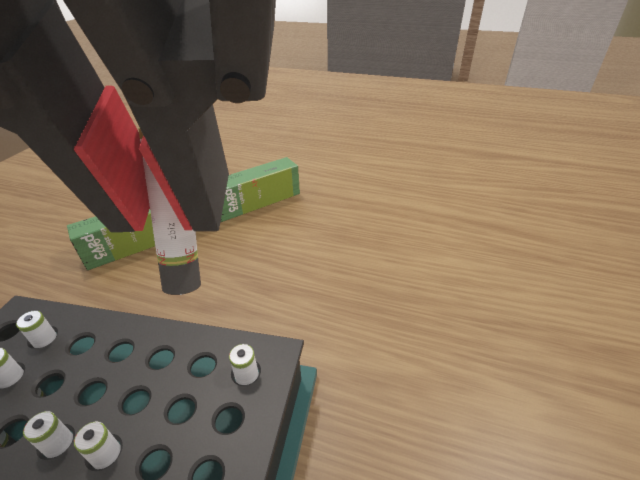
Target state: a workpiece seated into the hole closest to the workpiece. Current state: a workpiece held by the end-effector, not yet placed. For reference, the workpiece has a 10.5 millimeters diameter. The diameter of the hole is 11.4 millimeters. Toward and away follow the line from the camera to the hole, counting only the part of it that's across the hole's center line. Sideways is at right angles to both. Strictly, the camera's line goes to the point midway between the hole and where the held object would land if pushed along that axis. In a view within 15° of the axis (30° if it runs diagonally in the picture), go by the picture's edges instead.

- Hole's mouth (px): [228, 418]
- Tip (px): [181, 287]
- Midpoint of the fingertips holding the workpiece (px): [172, 201]
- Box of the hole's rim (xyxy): [214, 404, 242, 432]
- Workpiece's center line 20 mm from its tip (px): [173, 219]
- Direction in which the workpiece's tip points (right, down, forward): [0.01, 0.95, 0.30]

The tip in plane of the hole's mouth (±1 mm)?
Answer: No
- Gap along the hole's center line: 77.0 mm
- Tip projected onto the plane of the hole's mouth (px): [228, 418]
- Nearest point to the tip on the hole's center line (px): [181, 287]

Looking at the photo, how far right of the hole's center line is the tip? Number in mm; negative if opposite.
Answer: 0.0

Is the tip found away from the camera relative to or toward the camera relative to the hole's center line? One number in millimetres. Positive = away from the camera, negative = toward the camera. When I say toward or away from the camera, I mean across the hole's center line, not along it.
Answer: 0.0

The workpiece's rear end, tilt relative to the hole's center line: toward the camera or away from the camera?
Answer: Away
